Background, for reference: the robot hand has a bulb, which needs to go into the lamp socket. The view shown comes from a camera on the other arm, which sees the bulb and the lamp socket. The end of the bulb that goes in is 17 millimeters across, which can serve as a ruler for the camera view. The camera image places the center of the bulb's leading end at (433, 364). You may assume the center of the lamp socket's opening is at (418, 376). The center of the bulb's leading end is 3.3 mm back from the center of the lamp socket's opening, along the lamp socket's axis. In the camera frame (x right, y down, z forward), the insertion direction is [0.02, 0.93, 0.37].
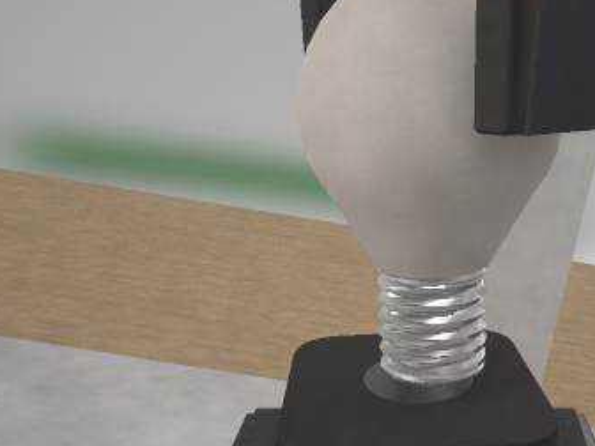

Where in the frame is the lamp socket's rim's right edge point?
(472, 375)
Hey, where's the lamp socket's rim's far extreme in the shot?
(418, 353)
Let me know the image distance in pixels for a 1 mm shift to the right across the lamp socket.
6.0
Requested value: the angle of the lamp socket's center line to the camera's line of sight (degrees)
63 degrees
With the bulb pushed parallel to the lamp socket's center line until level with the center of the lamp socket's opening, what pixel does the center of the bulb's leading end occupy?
(433, 382)
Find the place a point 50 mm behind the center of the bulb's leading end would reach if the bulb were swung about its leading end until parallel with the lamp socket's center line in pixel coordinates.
(430, 15)
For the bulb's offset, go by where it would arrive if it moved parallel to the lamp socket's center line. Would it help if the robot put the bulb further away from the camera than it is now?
Yes
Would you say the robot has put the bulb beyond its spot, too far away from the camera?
No
